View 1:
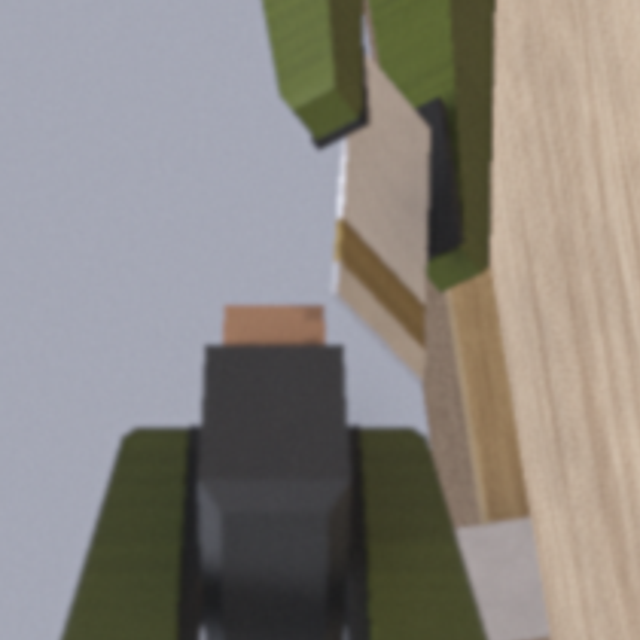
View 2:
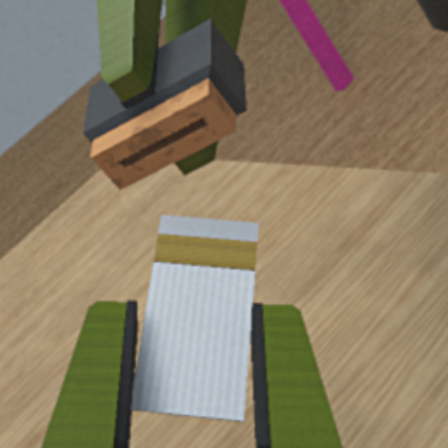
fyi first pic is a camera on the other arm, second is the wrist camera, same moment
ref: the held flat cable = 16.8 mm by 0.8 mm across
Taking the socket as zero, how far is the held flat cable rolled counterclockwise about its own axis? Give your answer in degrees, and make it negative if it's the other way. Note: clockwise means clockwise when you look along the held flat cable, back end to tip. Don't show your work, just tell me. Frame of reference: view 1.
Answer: -34

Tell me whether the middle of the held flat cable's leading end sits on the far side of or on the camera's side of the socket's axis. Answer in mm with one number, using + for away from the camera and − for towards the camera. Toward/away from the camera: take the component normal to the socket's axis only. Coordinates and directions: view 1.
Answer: +3.7

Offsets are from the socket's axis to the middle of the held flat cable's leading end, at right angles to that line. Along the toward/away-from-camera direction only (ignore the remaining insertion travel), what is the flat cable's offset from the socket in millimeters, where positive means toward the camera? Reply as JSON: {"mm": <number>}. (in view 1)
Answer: {"mm": -3.7}

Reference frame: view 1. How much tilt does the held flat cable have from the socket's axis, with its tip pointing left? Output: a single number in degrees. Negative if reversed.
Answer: +5

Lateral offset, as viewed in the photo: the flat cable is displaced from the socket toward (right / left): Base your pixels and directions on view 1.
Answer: Right

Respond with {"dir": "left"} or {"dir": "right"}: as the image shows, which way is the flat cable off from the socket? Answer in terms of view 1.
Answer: {"dir": "right"}

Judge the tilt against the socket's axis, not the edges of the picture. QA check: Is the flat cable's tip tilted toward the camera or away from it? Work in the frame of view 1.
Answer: The tip is tilted 9° away from the camera.

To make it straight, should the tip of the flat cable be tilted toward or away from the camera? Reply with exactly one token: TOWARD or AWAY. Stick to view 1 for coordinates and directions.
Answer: TOWARD

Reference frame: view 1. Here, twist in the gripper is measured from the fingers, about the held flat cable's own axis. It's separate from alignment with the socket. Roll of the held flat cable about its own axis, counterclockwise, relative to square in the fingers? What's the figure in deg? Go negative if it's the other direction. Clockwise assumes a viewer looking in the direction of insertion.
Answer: 0
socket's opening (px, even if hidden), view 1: [274, 403]
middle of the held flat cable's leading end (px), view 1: [378, 339]
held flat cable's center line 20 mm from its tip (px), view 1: [385, 192]
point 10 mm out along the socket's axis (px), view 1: [274, 330]
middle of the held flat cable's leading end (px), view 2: [209, 220]
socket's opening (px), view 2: [162, 144]
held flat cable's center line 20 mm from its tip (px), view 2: [197, 318]
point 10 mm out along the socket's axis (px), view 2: [160, 180]
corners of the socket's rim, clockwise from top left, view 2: [118, 162], [201, 118], [207, 125], [124, 169]
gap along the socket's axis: 12.1 mm
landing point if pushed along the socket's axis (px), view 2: [209, 175]
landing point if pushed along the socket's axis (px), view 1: [384, 427]

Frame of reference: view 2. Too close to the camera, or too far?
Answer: Too far.

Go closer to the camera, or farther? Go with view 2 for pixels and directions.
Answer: Closer.

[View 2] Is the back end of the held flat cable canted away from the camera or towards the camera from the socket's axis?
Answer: away
